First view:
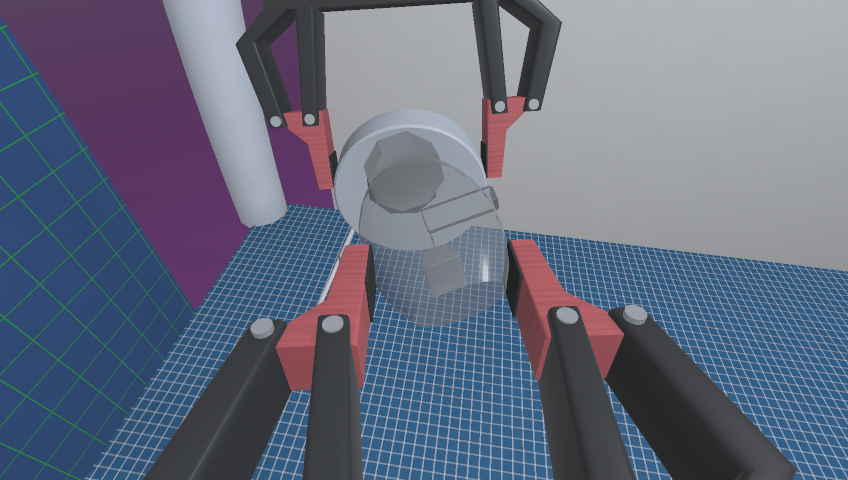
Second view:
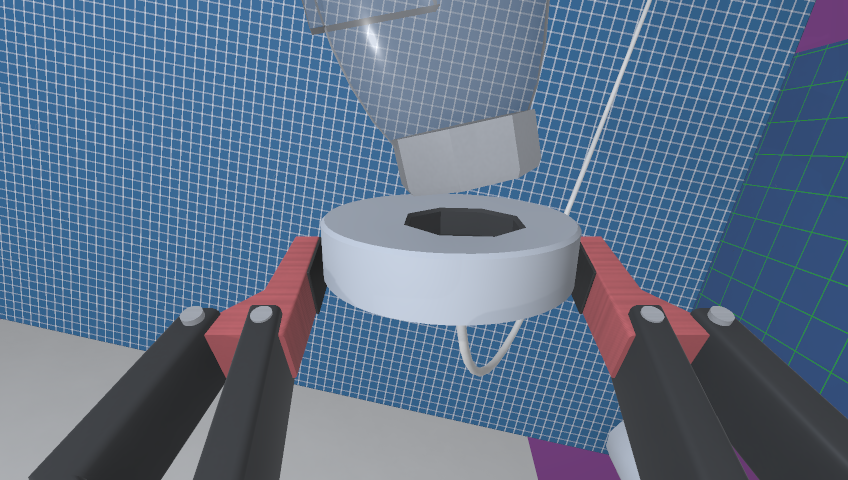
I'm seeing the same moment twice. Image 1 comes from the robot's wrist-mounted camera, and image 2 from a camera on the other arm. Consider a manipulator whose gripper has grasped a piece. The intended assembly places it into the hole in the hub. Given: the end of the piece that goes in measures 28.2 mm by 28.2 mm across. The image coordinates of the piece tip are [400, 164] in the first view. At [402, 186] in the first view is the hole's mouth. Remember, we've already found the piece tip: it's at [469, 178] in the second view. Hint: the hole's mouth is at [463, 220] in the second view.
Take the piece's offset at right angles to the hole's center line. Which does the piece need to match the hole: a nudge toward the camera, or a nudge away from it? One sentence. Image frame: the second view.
It needs a nudge away from the camera.
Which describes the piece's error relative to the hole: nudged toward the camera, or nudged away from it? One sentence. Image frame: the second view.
It's nudged toward the camera.
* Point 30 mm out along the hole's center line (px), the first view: [401, 228]
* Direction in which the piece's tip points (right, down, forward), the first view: [-0.26, -0.65, 0.72]
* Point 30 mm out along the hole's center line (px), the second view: [468, 105]
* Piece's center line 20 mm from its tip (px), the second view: [452, 81]
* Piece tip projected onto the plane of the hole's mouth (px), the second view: [466, 241]
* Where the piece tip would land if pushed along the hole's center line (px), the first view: [401, 146]
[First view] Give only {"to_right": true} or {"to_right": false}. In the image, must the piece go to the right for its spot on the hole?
{"to_right": true}
